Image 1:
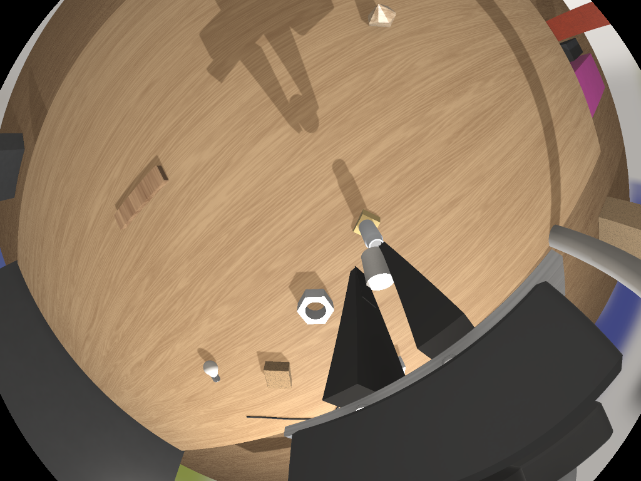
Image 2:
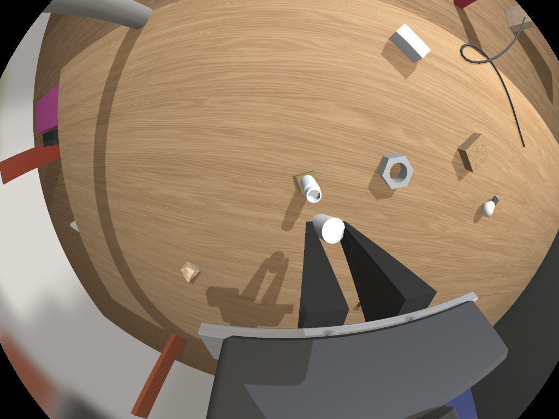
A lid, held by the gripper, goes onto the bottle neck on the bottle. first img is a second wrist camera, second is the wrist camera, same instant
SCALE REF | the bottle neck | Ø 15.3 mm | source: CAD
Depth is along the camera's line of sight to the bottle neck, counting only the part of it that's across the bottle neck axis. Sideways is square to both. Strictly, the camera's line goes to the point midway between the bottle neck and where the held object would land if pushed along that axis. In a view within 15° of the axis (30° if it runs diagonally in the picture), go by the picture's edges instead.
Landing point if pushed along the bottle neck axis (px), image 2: (314, 209)
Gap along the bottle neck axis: 36.3 mm
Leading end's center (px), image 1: (374, 255)
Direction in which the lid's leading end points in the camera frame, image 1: [-0.04, -0.70, 0.71]
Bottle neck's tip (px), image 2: (314, 195)
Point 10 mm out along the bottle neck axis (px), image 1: (379, 251)

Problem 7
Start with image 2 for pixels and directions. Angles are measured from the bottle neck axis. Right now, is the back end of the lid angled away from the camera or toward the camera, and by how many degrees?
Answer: Toward the camera, 10 degrees

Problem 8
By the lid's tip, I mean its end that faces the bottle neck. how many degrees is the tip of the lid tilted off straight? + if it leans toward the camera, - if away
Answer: -10°
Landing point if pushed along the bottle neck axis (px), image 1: (365, 237)

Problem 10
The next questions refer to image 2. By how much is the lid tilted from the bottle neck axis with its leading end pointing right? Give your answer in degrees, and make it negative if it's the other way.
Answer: -19
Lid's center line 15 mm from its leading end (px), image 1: (378, 271)

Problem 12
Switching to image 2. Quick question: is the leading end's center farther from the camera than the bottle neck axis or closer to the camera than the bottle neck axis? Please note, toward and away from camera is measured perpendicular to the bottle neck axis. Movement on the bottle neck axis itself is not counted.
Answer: Farther
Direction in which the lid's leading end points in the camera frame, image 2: [-0.24, -0.09, 0.97]
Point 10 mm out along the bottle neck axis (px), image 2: (315, 199)
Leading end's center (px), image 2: (320, 225)
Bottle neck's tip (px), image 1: (376, 246)
